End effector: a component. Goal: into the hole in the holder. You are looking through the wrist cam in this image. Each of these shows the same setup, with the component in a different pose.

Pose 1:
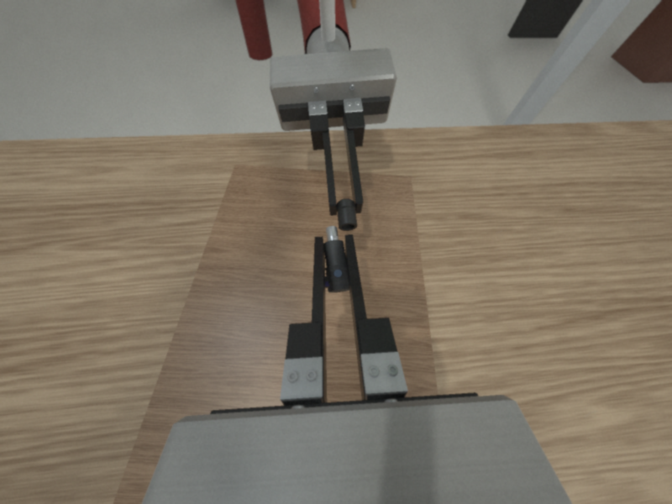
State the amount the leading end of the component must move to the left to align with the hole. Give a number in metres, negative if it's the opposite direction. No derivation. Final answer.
-0.0140

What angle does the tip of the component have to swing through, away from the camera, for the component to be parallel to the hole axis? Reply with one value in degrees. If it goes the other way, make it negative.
2
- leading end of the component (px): (331, 228)
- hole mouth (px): (348, 227)

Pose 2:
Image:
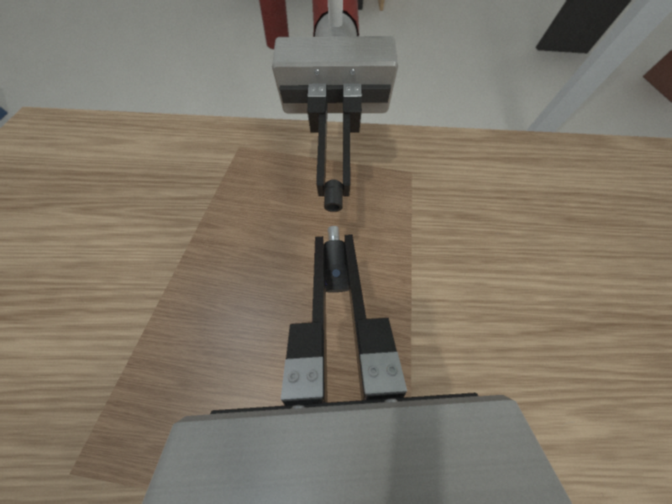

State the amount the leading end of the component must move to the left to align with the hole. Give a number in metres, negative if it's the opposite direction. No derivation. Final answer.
0.0003

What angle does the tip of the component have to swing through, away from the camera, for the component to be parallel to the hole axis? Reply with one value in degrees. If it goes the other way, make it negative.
1
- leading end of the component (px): (333, 228)
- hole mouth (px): (333, 207)

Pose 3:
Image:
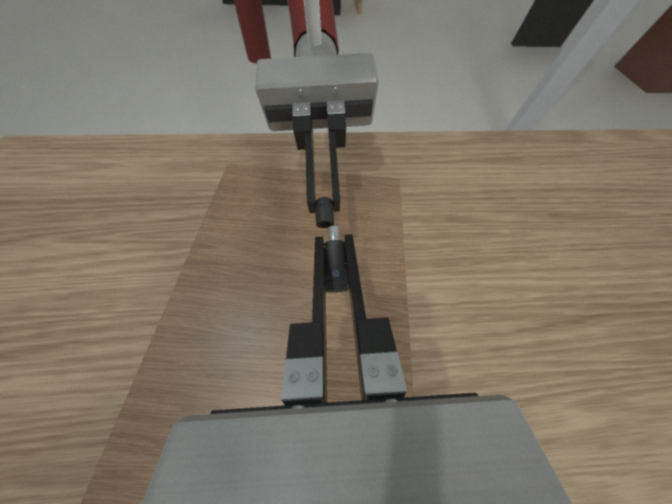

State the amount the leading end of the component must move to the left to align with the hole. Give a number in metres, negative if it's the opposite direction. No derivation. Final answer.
0.0070

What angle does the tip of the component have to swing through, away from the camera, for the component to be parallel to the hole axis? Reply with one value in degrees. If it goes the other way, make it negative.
3
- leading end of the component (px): (333, 228)
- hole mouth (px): (325, 224)

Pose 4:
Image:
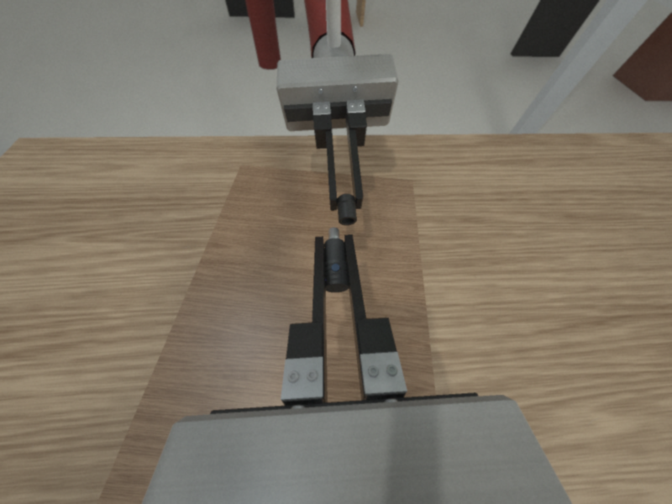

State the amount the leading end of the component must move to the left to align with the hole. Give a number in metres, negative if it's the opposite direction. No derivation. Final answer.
-0.0125

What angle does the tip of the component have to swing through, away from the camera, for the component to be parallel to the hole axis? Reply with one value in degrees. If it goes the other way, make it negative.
-11
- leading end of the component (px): (333, 230)
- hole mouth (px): (347, 221)

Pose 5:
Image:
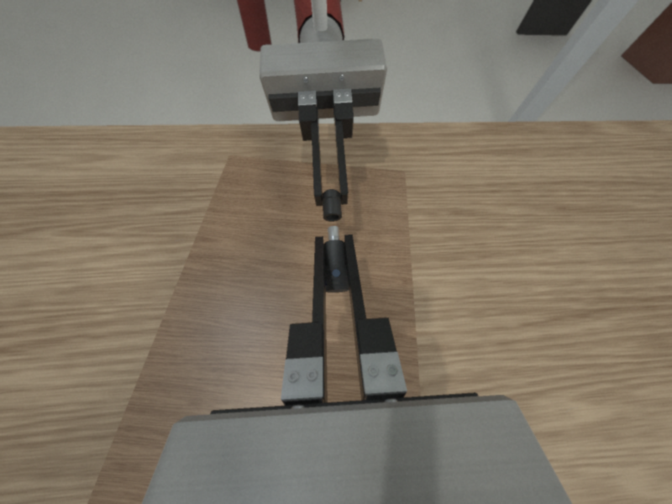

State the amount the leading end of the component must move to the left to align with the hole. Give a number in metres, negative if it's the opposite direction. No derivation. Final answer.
0.0000

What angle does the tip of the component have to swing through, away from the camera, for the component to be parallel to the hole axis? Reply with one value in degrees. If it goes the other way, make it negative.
0
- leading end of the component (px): (333, 228)
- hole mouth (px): (332, 217)

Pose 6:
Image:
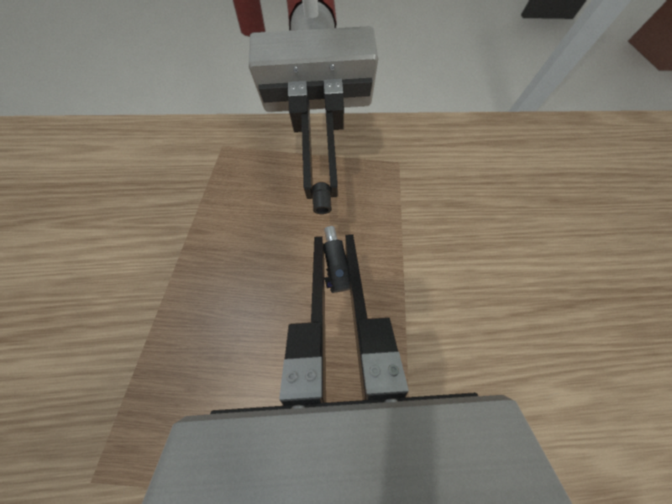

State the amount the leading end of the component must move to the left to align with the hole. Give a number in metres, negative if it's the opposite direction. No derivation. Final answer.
0.0052

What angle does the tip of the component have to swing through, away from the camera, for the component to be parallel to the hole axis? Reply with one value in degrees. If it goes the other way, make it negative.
-1
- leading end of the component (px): (329, 228)
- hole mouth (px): (322, 210)

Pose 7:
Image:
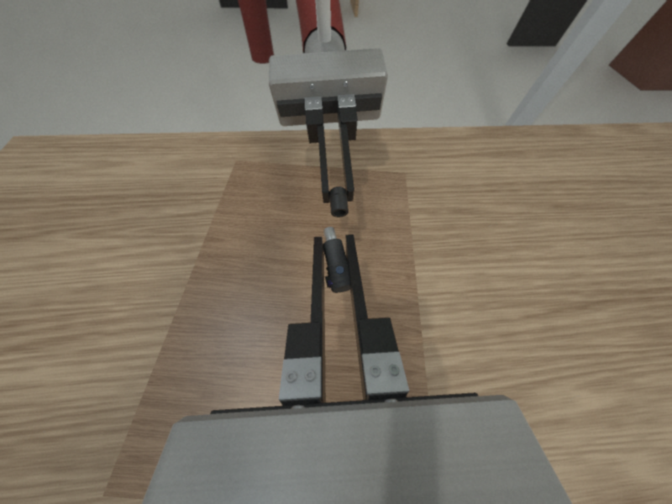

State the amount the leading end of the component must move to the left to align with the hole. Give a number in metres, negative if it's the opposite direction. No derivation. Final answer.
-0.0107

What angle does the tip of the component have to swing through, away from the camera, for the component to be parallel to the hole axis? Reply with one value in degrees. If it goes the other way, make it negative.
-5
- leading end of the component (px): (328, 229)
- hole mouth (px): (339, 213)

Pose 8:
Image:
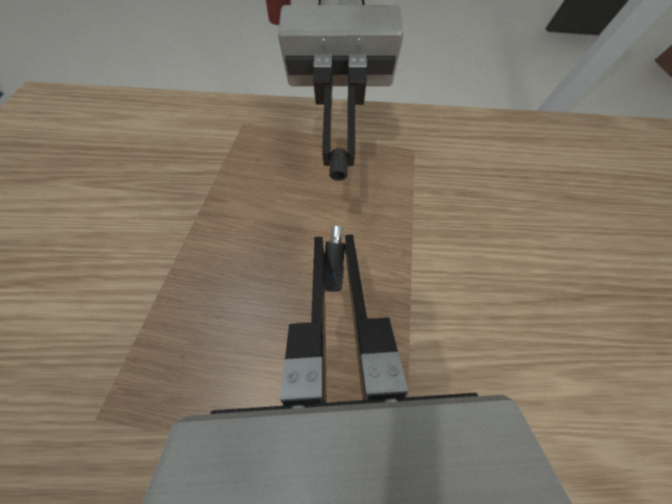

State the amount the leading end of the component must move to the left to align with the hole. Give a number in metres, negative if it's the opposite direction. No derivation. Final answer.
-0.0001

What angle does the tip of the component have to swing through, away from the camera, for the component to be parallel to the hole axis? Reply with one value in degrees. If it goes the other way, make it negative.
24
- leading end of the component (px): (337, 226)
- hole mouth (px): (338, 176)
